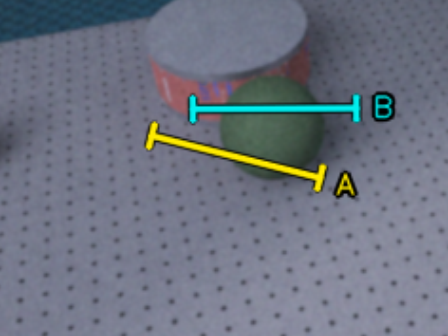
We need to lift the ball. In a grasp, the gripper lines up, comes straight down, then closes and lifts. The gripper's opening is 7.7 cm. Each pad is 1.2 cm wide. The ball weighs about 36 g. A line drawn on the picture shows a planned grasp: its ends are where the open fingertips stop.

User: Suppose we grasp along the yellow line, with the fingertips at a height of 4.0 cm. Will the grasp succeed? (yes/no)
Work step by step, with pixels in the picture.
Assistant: Open fingertips: (151, 135) and (320, 177)
Way in: clear.
Between the pads: nothing. They close 1.3 cm to the side of it.
Answer: no
